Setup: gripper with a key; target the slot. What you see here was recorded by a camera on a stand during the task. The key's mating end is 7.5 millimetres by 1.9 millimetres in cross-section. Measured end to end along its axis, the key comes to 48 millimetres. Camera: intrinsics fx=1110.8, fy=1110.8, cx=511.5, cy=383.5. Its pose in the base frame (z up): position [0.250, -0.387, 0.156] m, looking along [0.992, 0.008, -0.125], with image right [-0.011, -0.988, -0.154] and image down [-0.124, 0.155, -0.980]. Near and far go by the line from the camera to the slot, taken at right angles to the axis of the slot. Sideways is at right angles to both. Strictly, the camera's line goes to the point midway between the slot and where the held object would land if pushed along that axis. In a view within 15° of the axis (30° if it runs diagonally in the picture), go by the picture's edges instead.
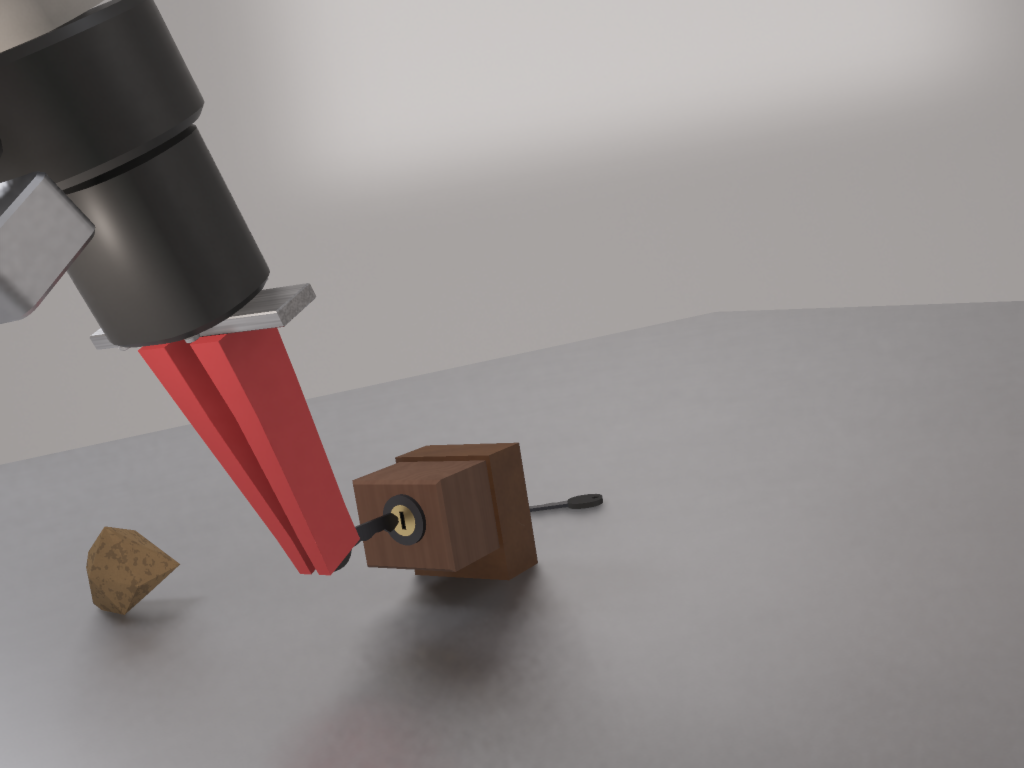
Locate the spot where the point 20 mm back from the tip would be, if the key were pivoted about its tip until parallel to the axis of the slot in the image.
(365, 533)
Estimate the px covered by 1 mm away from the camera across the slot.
1.7
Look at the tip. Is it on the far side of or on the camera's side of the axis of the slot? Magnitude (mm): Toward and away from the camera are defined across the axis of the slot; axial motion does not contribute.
Far side, 0.8 mm
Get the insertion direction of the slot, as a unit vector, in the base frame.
[0.82, -0.57, 0.00]
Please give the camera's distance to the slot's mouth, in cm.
47.3 cm
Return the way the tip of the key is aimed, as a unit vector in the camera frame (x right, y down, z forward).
[0.59, -0.18, 0.79]
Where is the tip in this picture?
(396, 519)
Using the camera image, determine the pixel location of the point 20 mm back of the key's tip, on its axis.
(363, 533)
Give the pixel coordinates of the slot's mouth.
(402, 520)
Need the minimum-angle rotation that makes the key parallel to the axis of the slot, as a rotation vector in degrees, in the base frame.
[0, -1, 2]
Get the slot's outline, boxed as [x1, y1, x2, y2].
[399, 511, 406, 529]
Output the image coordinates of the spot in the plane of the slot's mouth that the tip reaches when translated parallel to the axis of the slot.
(400, 518)
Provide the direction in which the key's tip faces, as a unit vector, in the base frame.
[0.80, -0.60, -0.01]
